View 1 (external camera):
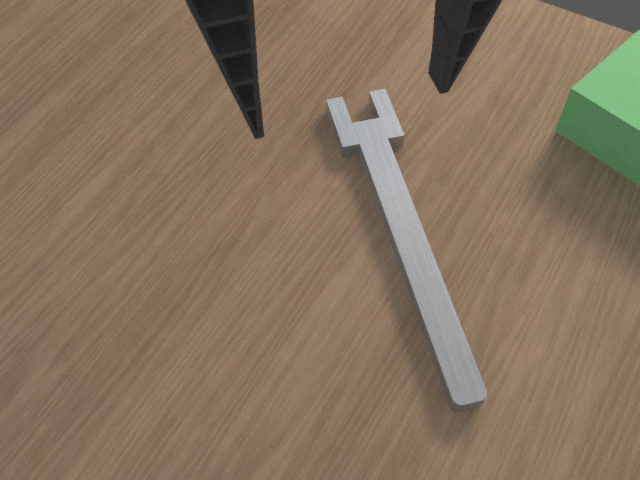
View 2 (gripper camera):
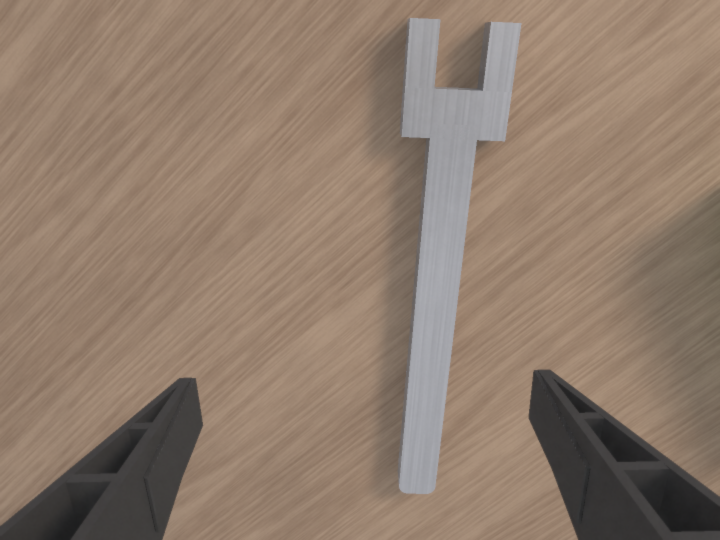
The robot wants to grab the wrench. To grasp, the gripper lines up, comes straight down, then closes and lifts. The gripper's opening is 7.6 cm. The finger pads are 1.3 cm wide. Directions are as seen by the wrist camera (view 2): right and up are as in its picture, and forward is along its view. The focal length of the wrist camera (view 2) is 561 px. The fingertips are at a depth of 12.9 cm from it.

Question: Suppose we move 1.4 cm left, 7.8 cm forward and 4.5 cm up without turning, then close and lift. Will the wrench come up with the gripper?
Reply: No

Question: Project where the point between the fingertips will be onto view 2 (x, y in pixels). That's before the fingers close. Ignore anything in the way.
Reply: (325, 227)

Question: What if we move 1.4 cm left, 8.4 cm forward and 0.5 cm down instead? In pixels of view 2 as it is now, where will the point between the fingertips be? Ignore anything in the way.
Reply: (326, 359)

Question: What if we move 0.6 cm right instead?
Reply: (390, 397)

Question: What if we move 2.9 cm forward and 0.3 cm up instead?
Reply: (364, 362)

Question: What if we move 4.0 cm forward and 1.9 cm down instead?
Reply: (363, 429)
